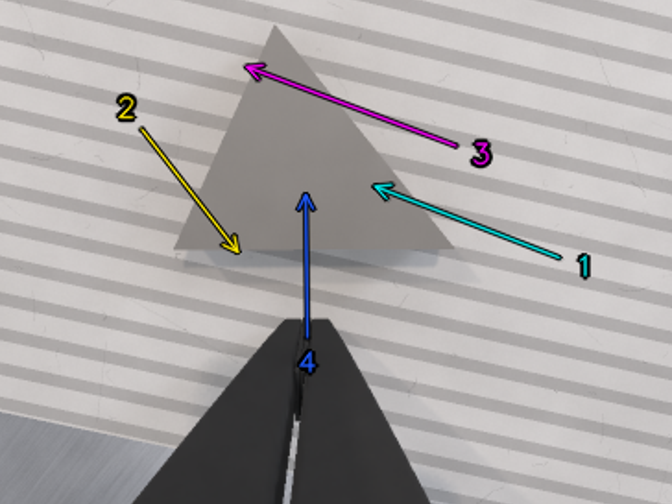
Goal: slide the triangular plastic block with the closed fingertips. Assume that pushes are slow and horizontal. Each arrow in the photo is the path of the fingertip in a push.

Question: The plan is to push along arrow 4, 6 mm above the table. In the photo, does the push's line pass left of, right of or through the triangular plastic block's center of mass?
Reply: Through it

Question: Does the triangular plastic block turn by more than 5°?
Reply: No.
